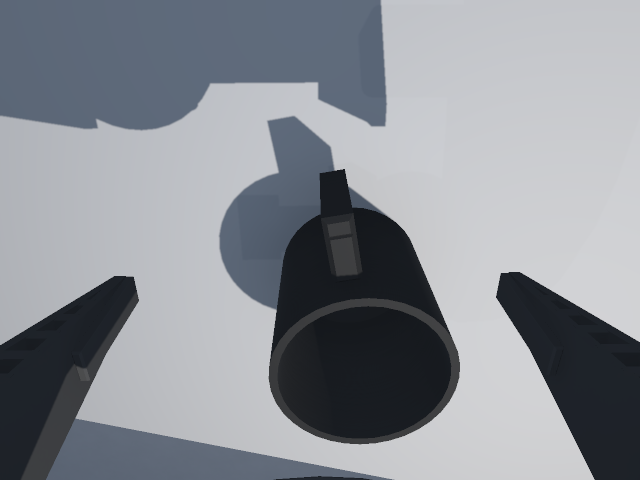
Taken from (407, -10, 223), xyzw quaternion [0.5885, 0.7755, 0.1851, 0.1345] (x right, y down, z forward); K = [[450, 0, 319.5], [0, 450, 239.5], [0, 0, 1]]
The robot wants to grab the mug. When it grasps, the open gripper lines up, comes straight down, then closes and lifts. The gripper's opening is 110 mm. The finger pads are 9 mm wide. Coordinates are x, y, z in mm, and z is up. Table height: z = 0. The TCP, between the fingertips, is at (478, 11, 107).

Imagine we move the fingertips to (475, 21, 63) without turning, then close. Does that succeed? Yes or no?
Yes

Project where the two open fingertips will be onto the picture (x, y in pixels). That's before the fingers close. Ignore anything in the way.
(203, 227) and (484, 225)

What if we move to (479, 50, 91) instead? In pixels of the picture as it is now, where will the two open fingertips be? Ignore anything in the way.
(267, 293) and (581, 290)

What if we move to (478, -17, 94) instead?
(65, 247) and (405, 244)

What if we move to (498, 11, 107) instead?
(133, 338) and (472, 335)

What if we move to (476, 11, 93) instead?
(152, 260) and (485, 257)

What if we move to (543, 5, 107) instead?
(104, 432) and (405, 428)

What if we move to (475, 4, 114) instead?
(105, 288) and (489, 284)

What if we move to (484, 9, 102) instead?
(135, 295) and (479, 292)
